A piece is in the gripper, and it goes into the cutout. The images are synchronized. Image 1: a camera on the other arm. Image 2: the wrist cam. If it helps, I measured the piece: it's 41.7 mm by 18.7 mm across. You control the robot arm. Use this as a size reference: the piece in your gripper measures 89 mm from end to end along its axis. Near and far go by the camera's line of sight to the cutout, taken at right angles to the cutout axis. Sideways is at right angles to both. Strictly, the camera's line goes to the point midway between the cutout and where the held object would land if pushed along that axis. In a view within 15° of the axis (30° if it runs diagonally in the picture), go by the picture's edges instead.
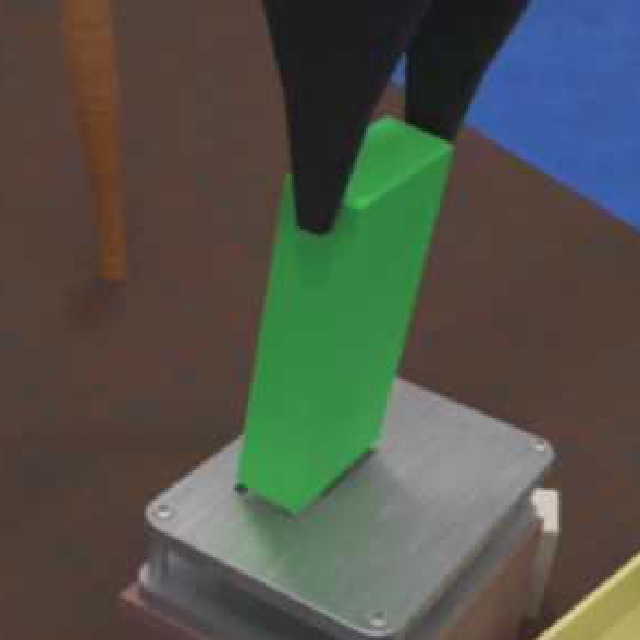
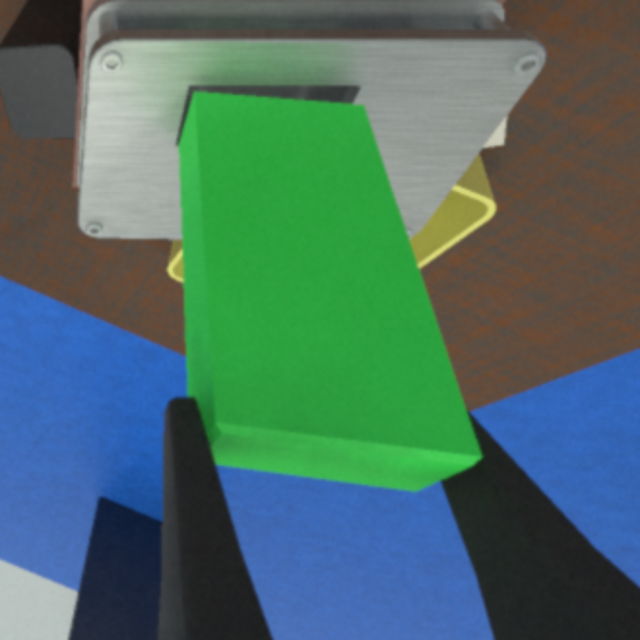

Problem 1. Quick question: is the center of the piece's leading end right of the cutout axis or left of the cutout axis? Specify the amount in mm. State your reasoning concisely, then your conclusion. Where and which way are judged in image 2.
Tip at (265, 123), cutout at (263, 118)
Gap along the axis ≈ 2.4 mm
Pushed straight in, it lands at (263, 118)
Its miss has a component of 0.1 px right
Scale that way ≈ 4.11 px/mm
Offset = 0.1 / 4.11 = 0.0 mm
=> 0.0 mm
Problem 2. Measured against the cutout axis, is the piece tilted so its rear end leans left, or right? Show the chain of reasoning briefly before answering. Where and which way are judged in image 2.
Tip at (265, 123)
50 mm back along its center line: (291, 278)
If it were straight, that would be at (318, 270)
The difference has a component of 28.5 px left
At about 5.17 px/mm, that's 28.5 / 5.17 = 5.5 mm
Its rear end leans asin(5.5 / 50) = 6° that way, so its tip points right
=> left
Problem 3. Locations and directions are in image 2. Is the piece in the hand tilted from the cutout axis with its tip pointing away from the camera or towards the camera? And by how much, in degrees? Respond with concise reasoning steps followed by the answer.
If it were straight, the piece would be seen about 41° from end-on
It's seen about 42° from end-on
Its rear end leans 42 - 41 = 1° away from the camera, so its tip points towards the camera
=> towards, 1°
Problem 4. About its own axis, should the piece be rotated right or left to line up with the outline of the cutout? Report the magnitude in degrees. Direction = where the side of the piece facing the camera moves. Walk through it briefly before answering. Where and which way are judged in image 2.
Across its tip, its midline runs from (190, 117) to (341, 130)
Matched to the cutout, that would run from (190, 118) to (342, 128)
So it's rolled about 1° right
=> left, 1°
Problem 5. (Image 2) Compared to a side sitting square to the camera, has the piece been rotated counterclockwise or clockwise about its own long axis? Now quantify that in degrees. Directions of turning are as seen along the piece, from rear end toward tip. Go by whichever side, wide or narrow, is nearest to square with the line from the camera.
clockwise, 25°
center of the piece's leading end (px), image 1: (308, 462)
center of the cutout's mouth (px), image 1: (307, 469)
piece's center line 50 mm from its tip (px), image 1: (342, 305)
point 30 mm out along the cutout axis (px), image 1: (324, 373)
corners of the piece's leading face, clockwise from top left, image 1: (241, 483), (322, 415), (372, 441), (293, 513)
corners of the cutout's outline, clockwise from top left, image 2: (188, 84), (361, 85), (331, 148), (174, 146)
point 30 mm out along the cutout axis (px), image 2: (291, 195)
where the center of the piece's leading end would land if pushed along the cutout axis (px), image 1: (307, 469)
